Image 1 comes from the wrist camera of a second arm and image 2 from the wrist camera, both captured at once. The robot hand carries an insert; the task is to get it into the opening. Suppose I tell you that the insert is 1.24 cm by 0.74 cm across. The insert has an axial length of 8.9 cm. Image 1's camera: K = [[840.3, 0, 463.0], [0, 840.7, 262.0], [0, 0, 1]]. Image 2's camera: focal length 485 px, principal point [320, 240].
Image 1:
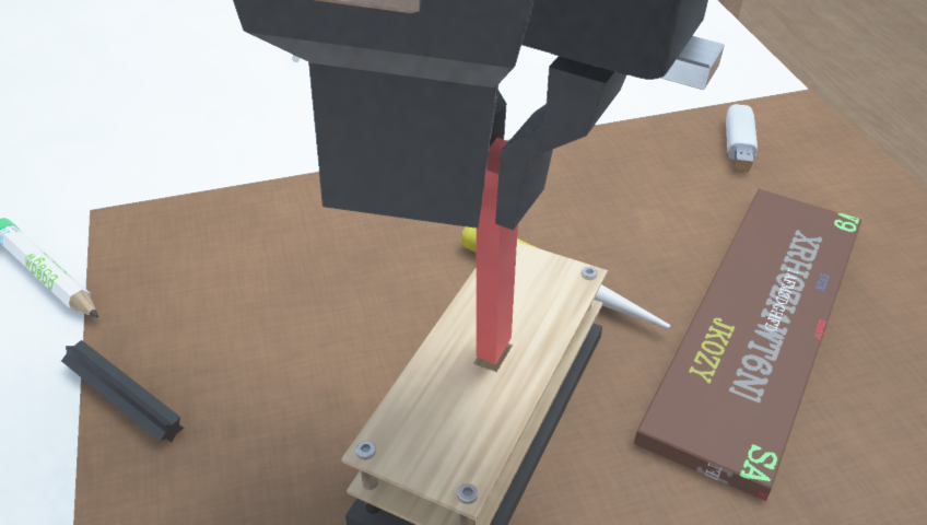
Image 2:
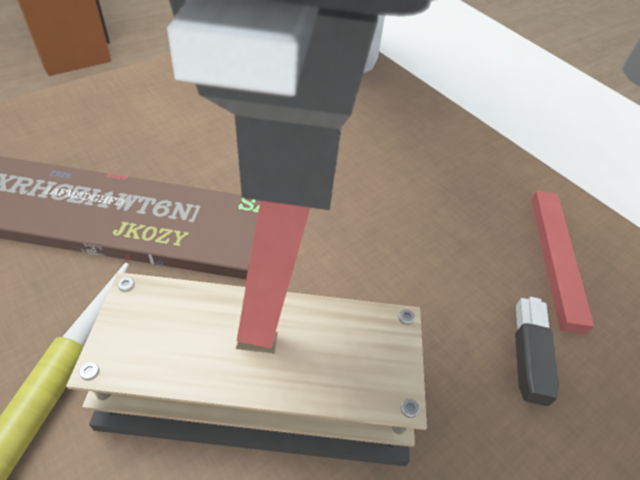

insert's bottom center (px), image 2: [255, 335]
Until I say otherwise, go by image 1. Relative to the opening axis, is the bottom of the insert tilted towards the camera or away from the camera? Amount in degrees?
8° away
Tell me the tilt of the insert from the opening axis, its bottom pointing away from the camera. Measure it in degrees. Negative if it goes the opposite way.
8
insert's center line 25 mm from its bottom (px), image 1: [495, 302]
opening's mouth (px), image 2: [257, 340]
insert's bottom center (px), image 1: [493, 346]
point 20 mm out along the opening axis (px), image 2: [255, 309]
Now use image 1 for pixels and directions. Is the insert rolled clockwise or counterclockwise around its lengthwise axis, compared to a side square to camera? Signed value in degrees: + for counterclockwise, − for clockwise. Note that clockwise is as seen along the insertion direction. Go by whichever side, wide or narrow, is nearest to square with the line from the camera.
-25
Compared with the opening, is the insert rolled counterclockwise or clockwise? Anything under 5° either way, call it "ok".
ok
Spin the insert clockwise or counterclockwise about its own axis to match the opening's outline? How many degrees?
2° counterclockwise
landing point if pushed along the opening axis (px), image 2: [256, 339]
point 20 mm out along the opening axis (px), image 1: [494, 313]
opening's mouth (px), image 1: [493, 353]
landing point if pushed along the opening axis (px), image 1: [493, 353]
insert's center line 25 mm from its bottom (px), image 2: [265, 294]
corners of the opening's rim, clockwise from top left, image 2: [240, 327], [277, 331], [274, 353], [235, 348]
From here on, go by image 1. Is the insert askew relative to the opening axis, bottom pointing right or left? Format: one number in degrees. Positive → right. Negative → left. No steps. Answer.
0
